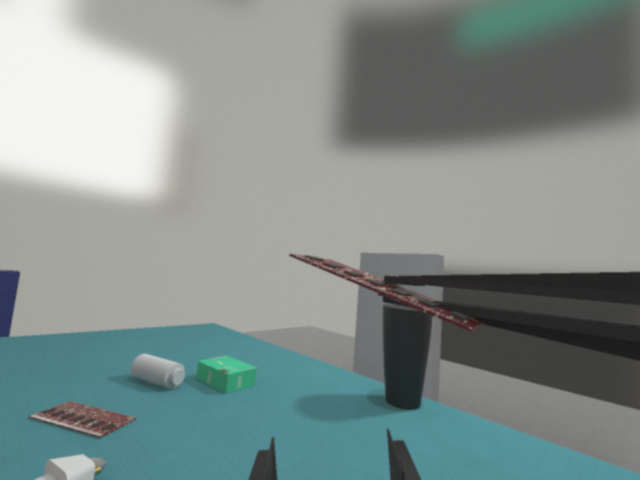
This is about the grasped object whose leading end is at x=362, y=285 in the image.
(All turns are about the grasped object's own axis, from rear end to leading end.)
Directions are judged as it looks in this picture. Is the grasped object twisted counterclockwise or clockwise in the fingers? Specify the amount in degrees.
Clockwise, 15.1 degrees
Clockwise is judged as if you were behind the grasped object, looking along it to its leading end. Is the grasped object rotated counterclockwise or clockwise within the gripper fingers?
Counterclockwise
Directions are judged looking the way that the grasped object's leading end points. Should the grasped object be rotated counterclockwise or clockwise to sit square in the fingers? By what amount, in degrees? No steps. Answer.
Clockwise, 15.1 degrees
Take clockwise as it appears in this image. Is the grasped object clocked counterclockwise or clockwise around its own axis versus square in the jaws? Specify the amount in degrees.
Clockwise, 15.1 degrees
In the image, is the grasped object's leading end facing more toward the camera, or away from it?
Toward
